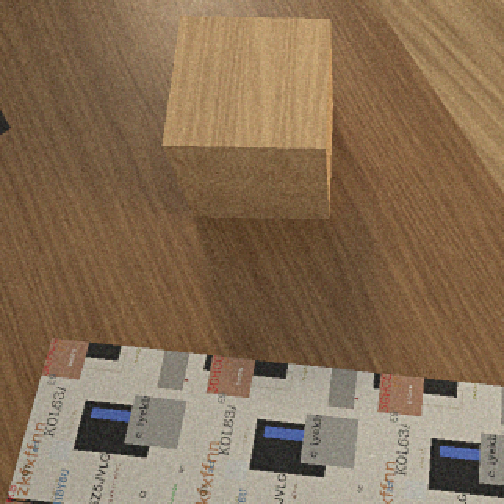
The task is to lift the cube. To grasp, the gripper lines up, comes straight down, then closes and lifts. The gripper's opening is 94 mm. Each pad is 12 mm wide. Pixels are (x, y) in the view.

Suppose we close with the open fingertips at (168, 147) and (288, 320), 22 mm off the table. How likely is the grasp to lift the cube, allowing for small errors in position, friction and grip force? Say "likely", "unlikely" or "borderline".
unlikely
